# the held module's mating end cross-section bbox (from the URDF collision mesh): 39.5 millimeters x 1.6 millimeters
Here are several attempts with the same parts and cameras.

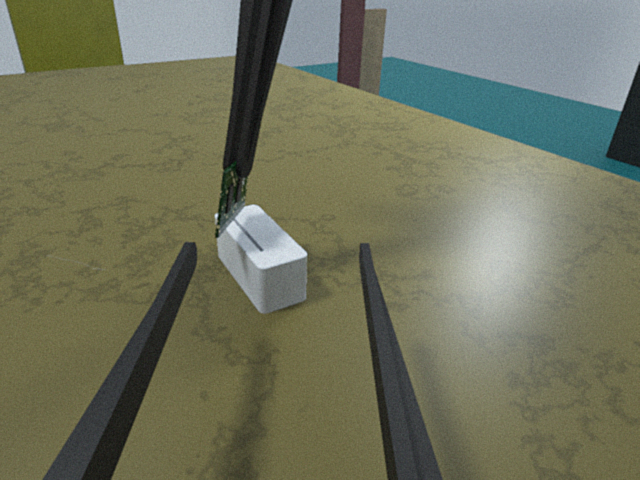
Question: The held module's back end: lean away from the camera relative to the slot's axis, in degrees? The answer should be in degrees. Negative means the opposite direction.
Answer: 4
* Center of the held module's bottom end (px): (230, 221)
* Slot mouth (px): (245, 232)
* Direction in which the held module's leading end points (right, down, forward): [-0.20, 0.89, 0.41]

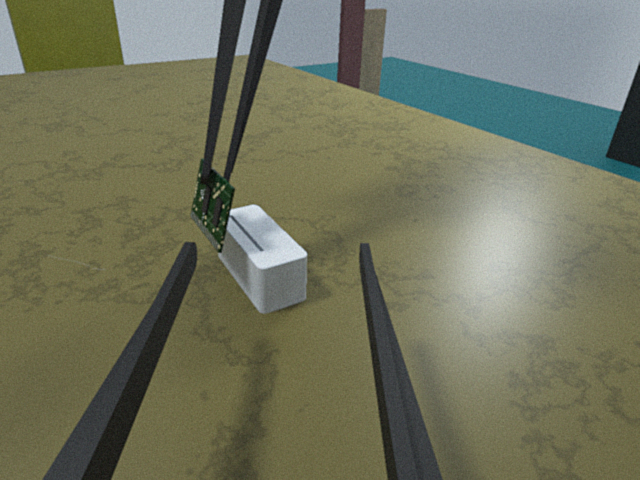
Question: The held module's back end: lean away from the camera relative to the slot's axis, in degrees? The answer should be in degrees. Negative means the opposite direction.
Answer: 6
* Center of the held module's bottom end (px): (204, 233)
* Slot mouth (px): (245, 232)
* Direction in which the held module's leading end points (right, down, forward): [-0.26, 0.90, 0.35]

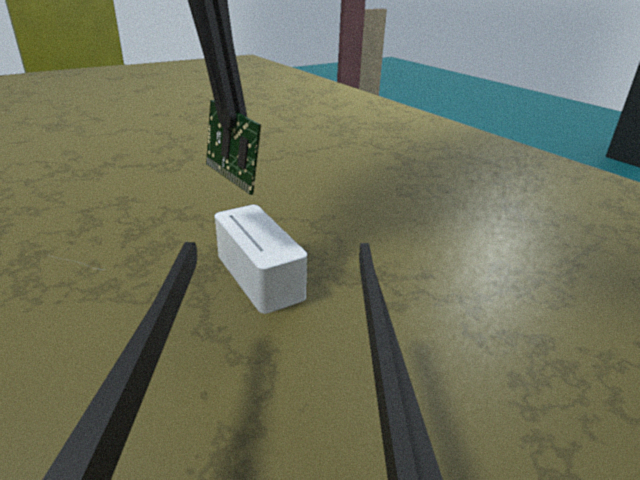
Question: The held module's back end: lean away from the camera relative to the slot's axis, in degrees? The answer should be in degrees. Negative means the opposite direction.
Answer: 3
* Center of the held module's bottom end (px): (228, 178)
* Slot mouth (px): (245, 232)
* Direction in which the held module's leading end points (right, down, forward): [-0.17, 0.89, 0.43]

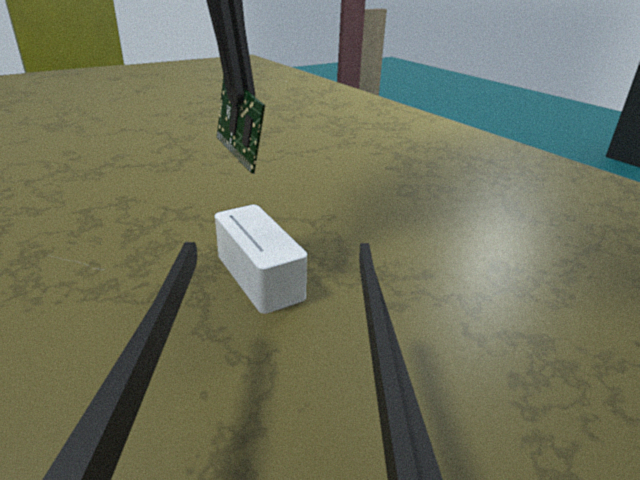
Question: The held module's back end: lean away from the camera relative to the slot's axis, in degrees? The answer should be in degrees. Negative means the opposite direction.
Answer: -3
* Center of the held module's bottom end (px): (234, 155)
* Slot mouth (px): (245, 232)
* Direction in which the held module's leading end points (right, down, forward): [-0.21, 0.84, 0.50]

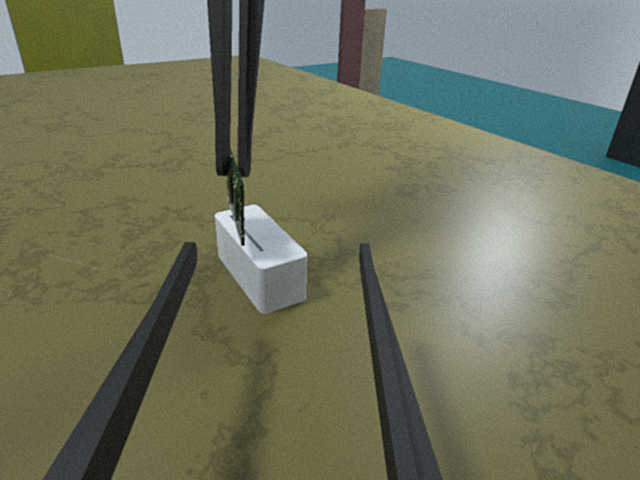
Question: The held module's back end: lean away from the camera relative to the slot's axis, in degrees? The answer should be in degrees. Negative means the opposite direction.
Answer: -6
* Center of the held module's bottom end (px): (235, 221)
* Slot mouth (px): (245, 232)
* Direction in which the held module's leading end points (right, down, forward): [-0.08, 0.81, 0.58]

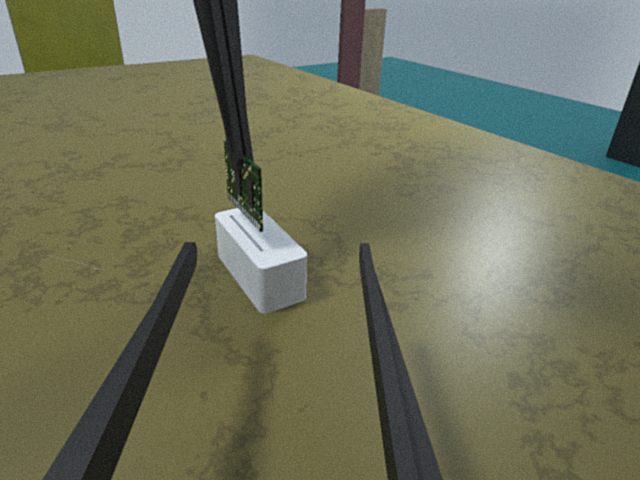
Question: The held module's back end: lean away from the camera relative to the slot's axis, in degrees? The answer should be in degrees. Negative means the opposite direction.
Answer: 0
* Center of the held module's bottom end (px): (244, 214)
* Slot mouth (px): (245, 232)
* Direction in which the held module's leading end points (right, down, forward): [-0.03, 0.86, 0.50]

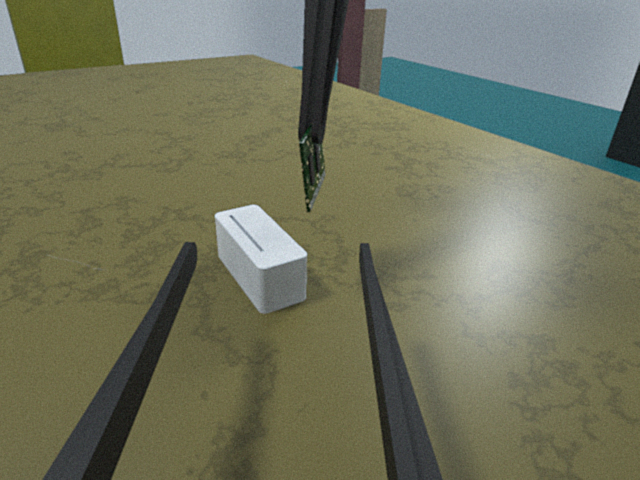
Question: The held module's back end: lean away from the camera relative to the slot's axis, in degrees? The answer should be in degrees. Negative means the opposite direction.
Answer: 1
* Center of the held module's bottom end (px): (316, 192)
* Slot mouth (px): (245, 232)
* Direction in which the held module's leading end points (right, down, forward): [0.09, 0.86, 0.50]

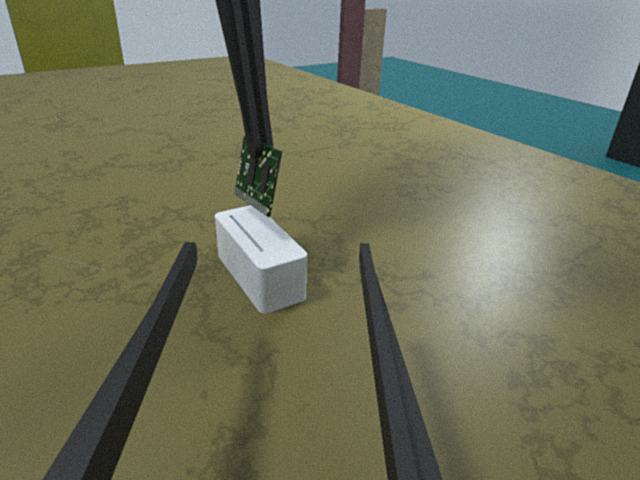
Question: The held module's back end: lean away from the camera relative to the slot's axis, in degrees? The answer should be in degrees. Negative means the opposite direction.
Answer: 13
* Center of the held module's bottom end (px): (251, 205)
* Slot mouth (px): (245, 232)
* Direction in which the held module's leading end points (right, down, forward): [-0.21, 0.94, 0.27]
